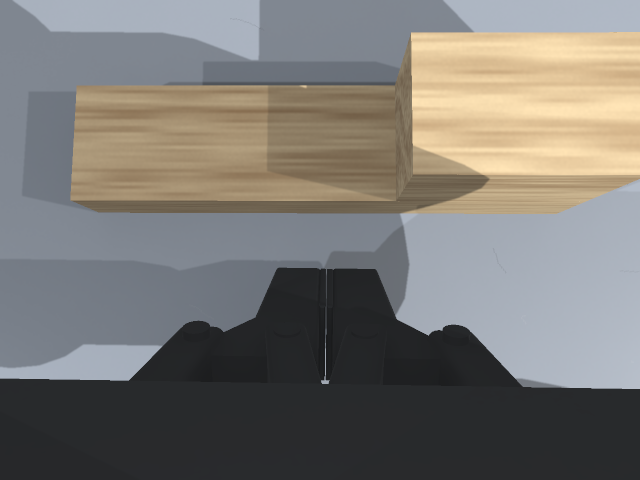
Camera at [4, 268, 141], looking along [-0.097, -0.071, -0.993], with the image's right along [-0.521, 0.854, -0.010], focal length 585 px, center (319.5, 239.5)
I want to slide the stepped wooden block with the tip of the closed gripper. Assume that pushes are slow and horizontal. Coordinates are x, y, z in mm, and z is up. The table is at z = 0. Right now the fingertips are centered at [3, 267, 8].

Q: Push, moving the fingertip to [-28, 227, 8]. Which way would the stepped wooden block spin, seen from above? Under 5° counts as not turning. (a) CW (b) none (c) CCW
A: a

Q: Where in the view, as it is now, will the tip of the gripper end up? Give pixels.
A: [247, 102]

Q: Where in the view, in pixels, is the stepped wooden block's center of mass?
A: [384, 143]

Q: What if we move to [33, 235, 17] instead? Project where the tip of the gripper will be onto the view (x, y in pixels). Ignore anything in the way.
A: [122, 344]

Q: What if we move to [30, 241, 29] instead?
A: [136, 352]
